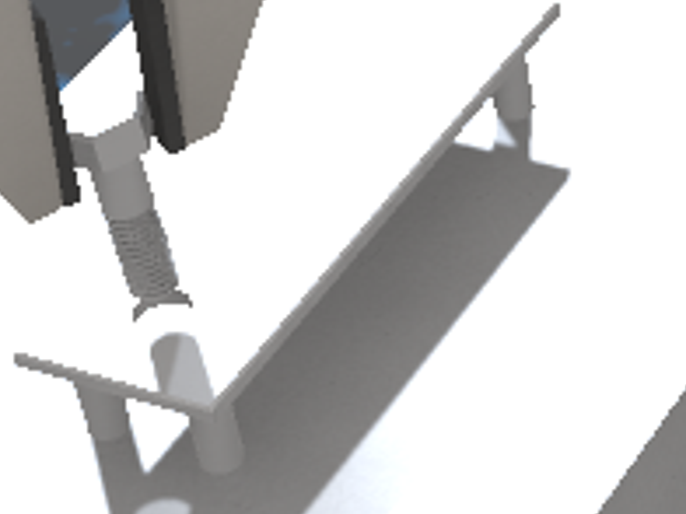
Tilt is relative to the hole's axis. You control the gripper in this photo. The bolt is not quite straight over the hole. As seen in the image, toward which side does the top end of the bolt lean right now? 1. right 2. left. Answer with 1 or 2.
2
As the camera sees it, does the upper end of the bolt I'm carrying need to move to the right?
Yes
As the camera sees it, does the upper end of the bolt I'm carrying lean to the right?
No
